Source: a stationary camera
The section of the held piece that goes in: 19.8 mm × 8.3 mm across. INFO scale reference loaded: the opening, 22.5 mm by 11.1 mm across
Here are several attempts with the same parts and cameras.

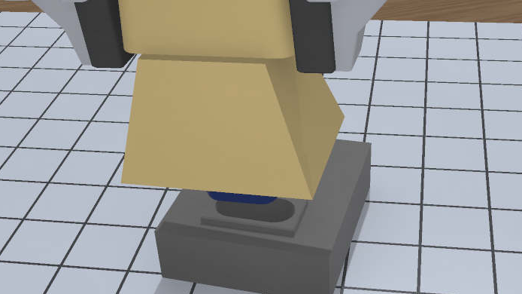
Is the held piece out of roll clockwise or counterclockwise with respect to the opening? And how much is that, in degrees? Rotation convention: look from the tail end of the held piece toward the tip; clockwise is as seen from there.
0°

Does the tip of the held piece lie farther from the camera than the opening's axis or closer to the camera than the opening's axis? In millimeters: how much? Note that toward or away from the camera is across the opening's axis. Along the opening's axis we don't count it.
7.5 mm closer

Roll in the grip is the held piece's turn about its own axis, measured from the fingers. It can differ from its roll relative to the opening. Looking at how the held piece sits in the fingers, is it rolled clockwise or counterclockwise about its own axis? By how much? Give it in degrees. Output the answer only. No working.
0°

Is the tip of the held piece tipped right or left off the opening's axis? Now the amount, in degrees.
4° right

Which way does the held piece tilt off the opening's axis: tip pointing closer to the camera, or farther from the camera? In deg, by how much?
3° farther

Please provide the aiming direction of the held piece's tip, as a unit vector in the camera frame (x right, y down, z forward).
[0.12, 0.76, 0.64]

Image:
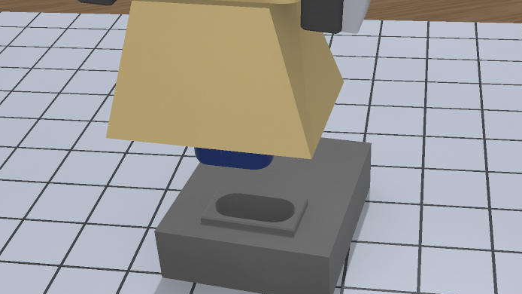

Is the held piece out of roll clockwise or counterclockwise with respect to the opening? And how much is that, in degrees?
1° counterclockwise

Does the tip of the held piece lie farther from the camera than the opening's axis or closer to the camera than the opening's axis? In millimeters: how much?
11.3 mm closer

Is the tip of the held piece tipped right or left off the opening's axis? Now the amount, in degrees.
1° right

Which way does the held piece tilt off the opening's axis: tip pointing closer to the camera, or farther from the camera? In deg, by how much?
1° farther

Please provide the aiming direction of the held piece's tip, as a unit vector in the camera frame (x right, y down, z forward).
[0.06, 0.78, 0.62]

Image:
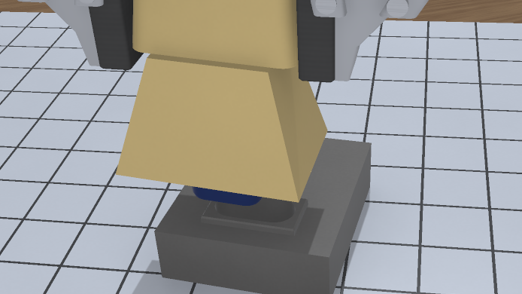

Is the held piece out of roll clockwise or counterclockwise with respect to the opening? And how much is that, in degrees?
2° counterclockwise

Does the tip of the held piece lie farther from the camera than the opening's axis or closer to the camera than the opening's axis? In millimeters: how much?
2.8 mm farther

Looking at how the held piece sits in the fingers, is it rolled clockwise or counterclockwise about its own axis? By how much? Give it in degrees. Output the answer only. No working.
2° clockwise

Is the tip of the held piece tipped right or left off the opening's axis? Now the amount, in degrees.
2° left

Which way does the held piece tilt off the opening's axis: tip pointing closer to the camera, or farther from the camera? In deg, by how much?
1° farther

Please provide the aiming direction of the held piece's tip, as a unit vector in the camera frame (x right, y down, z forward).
[0.01, 0.79, 0.61]

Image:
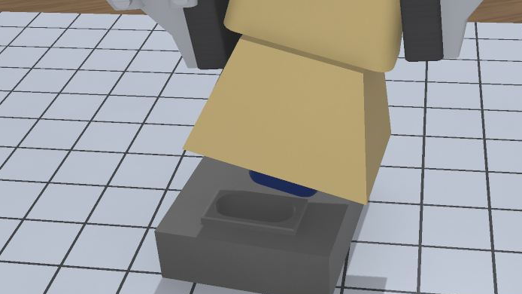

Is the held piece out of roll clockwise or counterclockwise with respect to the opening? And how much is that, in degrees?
0°

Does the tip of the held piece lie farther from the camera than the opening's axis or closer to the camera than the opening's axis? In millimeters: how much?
2.5 mm farther

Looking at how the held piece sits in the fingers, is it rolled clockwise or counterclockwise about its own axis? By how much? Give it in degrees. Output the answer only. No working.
0°

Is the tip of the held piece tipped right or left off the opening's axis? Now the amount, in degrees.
11° left

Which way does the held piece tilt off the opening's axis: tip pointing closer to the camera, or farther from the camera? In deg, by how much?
4° farther

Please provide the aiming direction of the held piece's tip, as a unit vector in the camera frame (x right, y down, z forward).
[-0.15, 0.75, 0.65]
